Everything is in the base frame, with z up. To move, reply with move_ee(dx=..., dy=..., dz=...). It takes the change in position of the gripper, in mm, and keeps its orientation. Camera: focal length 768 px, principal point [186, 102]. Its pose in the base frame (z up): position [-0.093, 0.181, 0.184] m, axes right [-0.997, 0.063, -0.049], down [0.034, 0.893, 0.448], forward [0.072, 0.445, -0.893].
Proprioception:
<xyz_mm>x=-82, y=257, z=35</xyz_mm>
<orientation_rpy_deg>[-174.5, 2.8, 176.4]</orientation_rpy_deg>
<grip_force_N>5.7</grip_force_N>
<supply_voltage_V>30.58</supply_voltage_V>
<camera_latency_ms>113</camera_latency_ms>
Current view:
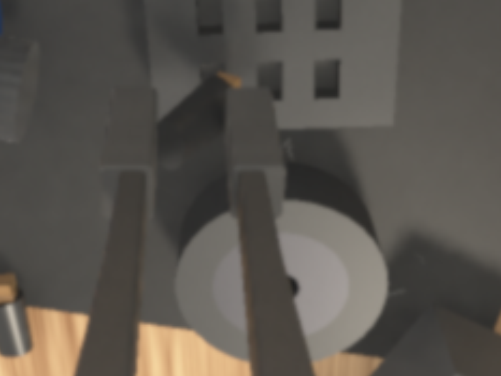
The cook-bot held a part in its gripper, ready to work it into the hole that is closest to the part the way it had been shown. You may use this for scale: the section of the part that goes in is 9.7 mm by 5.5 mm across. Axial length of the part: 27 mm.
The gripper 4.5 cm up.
move_ee(dx=0, dy=0, dz=45)
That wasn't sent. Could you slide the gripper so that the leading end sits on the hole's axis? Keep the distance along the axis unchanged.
move_ee(dx=4, dy=0, dz=0)
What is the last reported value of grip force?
5.7 N
